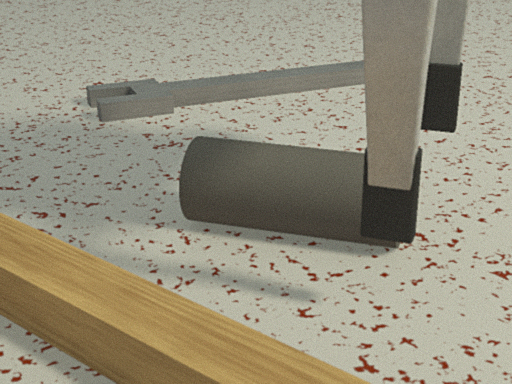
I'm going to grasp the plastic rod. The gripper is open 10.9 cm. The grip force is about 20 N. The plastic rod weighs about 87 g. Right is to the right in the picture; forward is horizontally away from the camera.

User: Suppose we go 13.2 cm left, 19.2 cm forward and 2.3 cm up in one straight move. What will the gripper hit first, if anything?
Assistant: Nothing
